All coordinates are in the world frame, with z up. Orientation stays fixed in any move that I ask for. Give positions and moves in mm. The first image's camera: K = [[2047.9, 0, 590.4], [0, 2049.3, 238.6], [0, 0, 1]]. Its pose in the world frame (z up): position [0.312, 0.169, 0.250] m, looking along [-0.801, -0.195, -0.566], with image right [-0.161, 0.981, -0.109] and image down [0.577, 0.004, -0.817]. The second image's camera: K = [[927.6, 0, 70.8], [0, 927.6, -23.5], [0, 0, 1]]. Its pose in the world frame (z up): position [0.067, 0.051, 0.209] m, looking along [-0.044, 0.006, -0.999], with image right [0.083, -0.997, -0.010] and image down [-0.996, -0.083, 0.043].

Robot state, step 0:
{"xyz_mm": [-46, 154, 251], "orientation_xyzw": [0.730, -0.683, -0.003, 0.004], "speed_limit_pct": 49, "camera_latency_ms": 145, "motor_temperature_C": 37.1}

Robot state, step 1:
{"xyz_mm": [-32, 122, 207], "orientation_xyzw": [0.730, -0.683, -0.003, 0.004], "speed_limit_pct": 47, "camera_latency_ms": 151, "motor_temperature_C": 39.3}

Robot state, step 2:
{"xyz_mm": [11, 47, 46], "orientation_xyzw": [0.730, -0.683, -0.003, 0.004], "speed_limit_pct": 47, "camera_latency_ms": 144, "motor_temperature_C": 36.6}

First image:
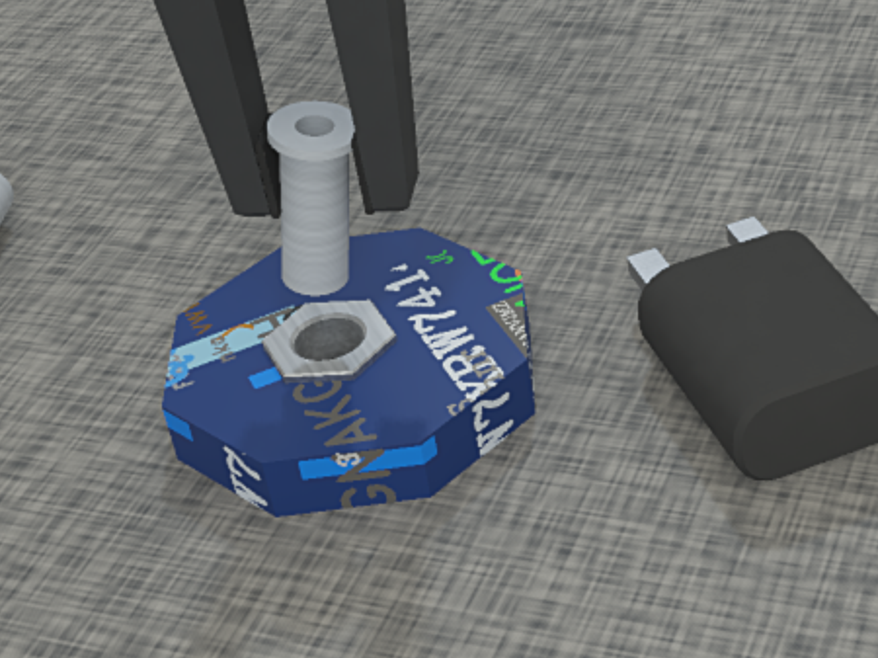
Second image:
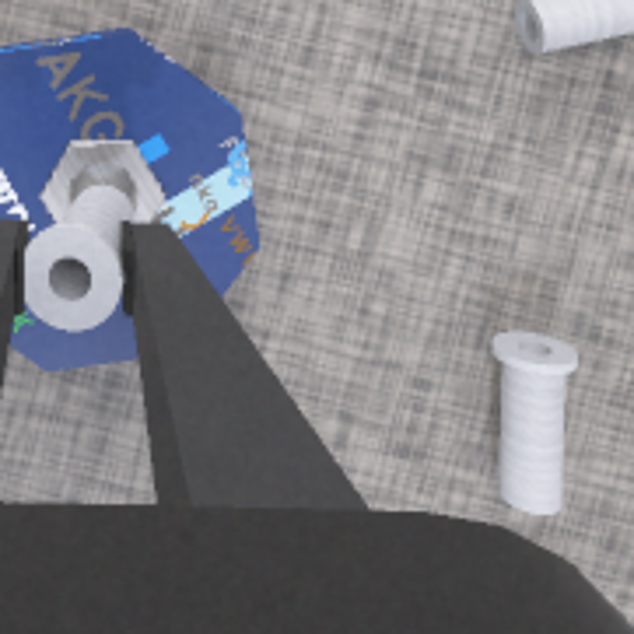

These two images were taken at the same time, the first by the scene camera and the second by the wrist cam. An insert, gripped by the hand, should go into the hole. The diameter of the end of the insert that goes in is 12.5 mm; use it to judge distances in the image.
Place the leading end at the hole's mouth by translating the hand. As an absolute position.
[11, 47, 31]
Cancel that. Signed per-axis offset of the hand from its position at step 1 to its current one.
[43, -75, -161]
